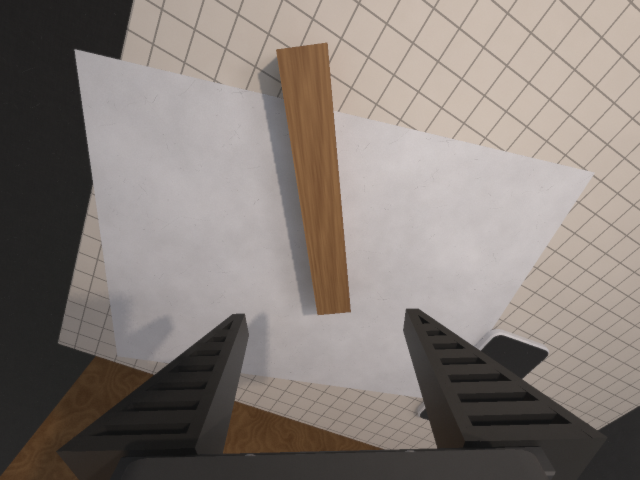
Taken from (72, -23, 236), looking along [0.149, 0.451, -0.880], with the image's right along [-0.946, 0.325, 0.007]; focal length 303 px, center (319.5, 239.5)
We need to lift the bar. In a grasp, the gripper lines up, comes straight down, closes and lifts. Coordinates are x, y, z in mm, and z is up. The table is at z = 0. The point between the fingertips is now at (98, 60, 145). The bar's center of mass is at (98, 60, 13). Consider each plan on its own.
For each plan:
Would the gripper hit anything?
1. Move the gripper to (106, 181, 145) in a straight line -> No
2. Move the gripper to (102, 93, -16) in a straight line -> Yes
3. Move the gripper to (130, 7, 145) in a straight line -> No
